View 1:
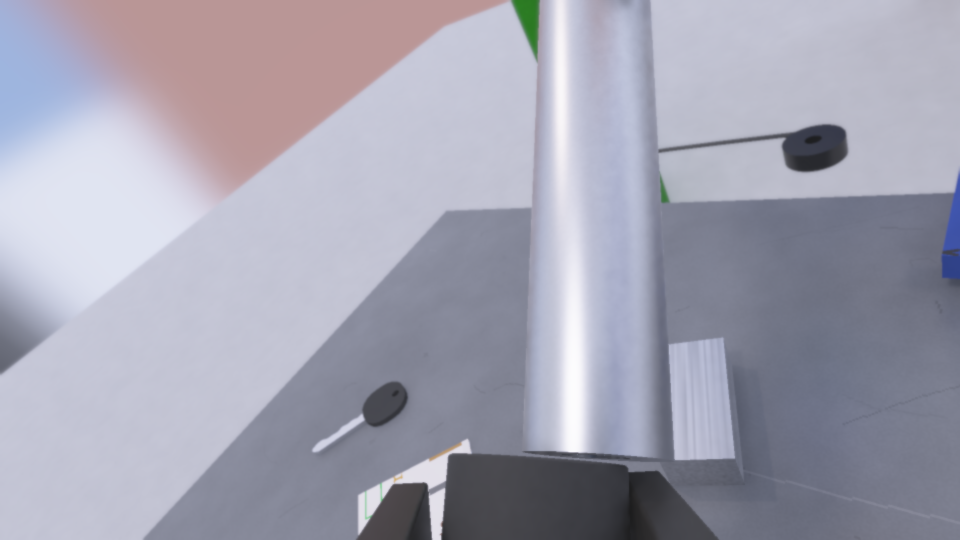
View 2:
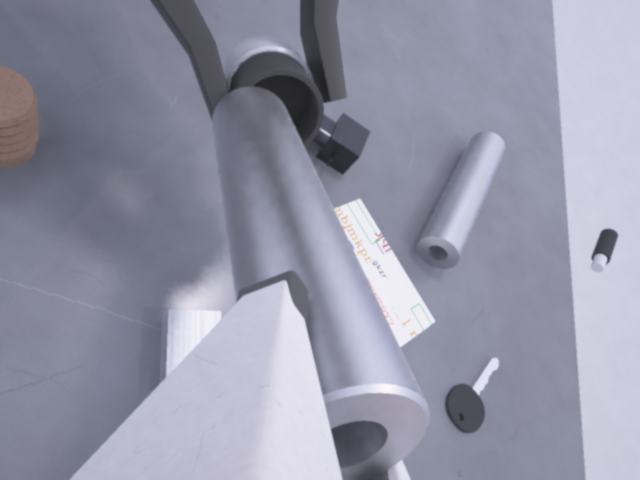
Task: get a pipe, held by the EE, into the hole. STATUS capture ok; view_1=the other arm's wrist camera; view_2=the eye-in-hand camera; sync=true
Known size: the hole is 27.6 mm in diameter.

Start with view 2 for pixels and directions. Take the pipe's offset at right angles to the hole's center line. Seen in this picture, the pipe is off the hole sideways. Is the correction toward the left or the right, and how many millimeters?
Toward the right, 10.5 mm
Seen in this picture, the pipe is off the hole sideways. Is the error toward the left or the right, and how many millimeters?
Toward the left, 10.5 mm
